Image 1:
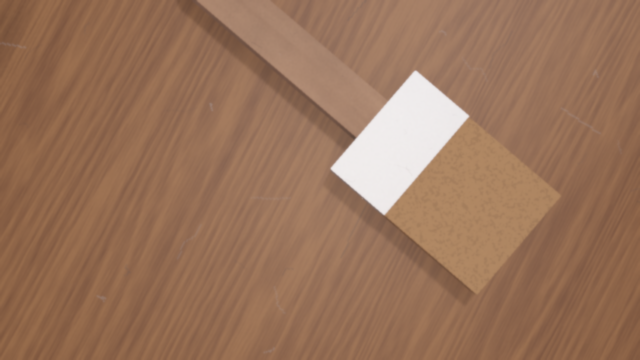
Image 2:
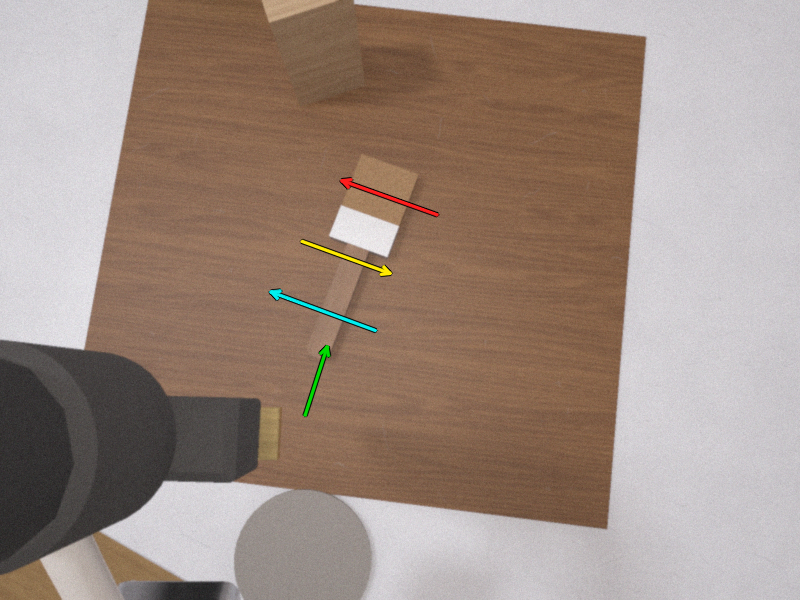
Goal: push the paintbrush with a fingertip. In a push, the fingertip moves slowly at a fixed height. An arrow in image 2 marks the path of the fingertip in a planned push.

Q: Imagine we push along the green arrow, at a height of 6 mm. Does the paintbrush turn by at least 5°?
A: No.
